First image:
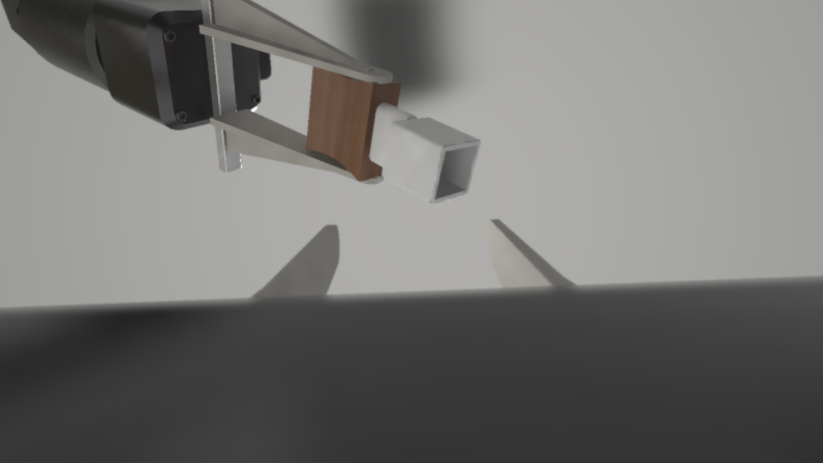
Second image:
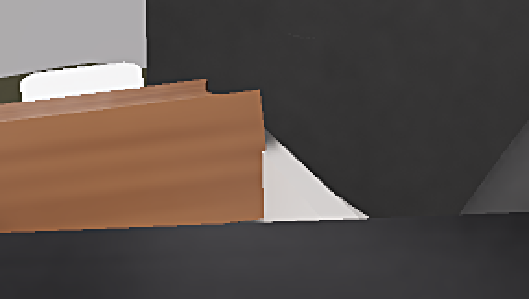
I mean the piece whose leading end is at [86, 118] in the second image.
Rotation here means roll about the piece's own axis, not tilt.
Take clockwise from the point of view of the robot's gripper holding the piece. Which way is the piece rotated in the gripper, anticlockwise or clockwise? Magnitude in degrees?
anticlockwise, 5.1 degrees

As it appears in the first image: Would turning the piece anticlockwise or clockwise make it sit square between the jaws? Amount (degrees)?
anticlockwise, 5.1 degrees

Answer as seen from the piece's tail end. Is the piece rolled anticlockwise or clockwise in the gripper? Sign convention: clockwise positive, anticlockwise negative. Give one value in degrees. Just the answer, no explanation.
-5.1

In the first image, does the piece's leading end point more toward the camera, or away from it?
toward

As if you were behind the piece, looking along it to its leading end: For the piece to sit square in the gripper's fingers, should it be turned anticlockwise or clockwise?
clockwise
